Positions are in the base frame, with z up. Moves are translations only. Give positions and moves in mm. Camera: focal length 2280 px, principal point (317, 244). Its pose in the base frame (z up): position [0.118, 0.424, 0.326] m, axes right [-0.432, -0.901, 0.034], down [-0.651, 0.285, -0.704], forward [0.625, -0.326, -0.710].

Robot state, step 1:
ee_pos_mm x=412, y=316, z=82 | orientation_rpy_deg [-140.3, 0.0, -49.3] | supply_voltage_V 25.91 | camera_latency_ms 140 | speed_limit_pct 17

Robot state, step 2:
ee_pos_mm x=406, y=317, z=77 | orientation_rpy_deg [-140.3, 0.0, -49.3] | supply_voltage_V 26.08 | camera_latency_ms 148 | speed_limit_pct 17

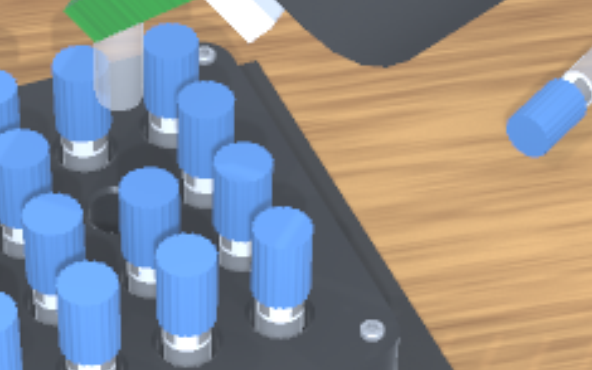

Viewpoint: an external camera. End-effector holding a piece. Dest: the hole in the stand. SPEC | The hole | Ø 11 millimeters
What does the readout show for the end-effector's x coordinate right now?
406 mm
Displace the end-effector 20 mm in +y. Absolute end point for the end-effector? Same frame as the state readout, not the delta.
x=406, y=337, z=77
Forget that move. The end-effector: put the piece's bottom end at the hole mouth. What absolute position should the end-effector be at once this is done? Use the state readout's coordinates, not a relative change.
x=407, y=318, z=49
